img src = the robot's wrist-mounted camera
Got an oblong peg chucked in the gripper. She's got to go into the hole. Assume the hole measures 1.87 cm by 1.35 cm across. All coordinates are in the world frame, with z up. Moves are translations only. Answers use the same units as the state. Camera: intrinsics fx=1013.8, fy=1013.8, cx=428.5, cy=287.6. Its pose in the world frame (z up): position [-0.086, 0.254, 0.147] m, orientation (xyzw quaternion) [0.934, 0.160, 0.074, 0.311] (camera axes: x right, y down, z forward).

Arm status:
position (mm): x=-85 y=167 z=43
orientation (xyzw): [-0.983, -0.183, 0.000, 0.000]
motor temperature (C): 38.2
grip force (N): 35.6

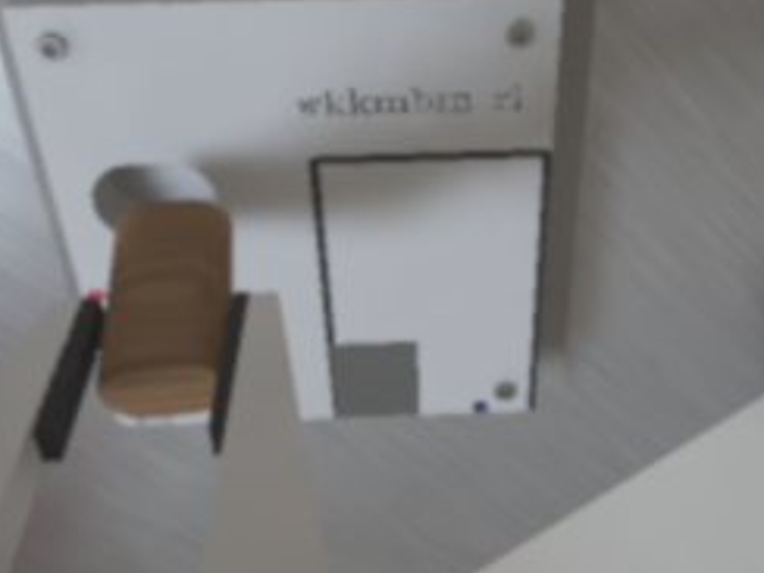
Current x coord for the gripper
-85
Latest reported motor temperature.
38.2 C
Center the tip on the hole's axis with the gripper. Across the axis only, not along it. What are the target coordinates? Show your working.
Now at x=-85 y=167 z=43
Move by x=-4 y=-3 z=0
x: -85 - 4 = -89
y: 167 - 3 = 164
z: 43 + 0 = 43
So: x=-89 y=164 z=43
